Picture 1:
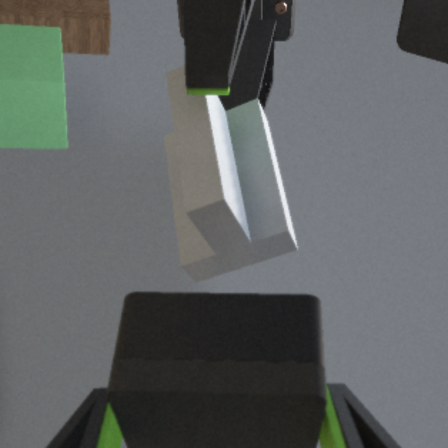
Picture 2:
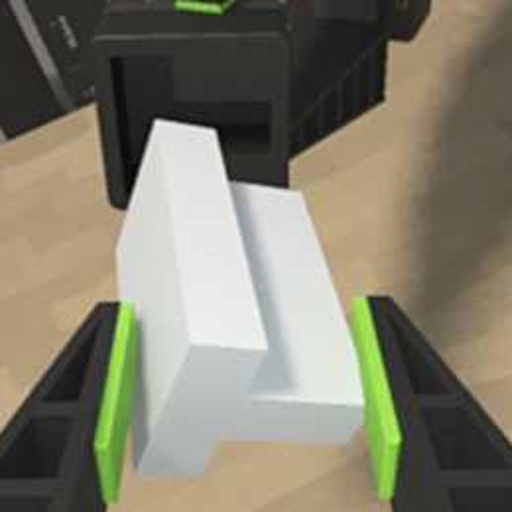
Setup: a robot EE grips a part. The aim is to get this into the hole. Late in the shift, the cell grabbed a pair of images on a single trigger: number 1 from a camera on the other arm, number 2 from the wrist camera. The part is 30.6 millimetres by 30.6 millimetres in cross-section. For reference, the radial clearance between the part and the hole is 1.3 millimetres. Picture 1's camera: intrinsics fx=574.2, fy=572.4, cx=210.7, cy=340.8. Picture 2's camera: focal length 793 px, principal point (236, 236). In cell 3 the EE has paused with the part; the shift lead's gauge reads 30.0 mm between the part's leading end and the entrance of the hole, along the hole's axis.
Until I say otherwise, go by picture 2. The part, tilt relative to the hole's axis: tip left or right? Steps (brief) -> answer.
Tip at (215, 201)
30 mm back along its center line: (243, 325)
If it were straight, that would be at (210, 302)
The difference has a component of 36.1 px right
At about 6.44 px/mm, that's 36.1 / 6.44 = 5.6 mm
Its tail end leans asin(5.6 / 30) = 11° that way, so its tip points left
Answer: Left
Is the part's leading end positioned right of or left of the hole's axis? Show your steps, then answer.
Tip at (215, 201), hole at (193, 128)
Gap along the axis ≈ 30.0 mm
Pushed straight in, it lands at (219, 130)
Its miss has a component of 25.9 px right
Scale that way ≈ 4.64 px/mm
Offset = 25.9 / 4.64 = 5.6 mm
Answer: Right
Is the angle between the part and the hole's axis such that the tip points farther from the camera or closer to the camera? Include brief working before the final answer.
Tip at (215, 201)
30 mm back along its center line: (243, 325)
If it were straight, that would be at (210, 302)
The difference has a component of 24.4 px farther from the camera
At about 5.05 px/mm, that's 24.4 / 5.05 = 4.8 mm
Its tail end leans asin(4.8 / 30) = 9° that way, so its tip points closer to the camera
Answer: Closer
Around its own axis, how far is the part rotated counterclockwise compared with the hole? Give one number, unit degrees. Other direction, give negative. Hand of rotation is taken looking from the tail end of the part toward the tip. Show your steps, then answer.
Across its tip, its midline runs from (134, 189) to (291, 212)
Matched to the hole, that would run from (132, 210) to (297, 192)
So it's rolled about 19° clockwise
Answer: -19
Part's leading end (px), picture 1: (226, 239)
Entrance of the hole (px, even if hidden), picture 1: (224, 347)
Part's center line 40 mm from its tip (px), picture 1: (206, 125)
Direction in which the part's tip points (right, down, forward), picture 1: [0.13, 0.90, -0.43]
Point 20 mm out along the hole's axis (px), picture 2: (188, 173)
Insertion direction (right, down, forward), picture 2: [0.01, -0.55, 0.84]
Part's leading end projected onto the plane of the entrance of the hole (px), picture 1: (221, 333)
